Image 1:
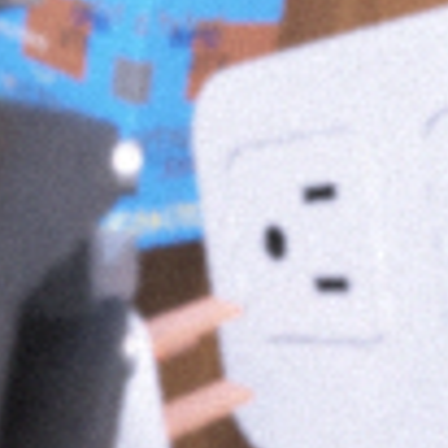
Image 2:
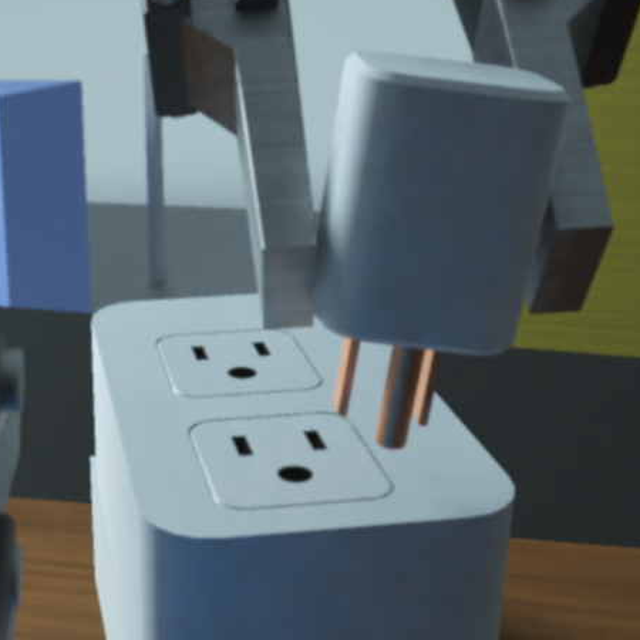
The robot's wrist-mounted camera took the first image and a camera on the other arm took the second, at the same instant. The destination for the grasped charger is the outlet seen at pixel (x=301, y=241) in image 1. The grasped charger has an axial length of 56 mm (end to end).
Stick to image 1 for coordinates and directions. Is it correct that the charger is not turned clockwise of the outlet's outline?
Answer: No
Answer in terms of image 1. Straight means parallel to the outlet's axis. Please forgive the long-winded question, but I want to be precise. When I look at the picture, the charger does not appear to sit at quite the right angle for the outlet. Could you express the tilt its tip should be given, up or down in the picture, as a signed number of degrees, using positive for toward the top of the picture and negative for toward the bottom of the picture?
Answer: -7°
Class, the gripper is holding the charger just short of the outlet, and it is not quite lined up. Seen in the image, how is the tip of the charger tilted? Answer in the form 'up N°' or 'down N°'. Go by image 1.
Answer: up 7°
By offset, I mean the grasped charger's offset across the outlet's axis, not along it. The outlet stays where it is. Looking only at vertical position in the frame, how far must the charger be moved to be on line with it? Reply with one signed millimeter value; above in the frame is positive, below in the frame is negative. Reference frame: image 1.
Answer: +11 mm
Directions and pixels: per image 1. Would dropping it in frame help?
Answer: No
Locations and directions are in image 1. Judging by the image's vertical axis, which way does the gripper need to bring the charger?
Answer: Up
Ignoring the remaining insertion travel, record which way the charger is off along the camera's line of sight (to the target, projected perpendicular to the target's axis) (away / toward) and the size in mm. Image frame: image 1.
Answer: Away, 12 mm
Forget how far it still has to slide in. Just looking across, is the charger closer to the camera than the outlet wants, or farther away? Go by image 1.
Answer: farther away
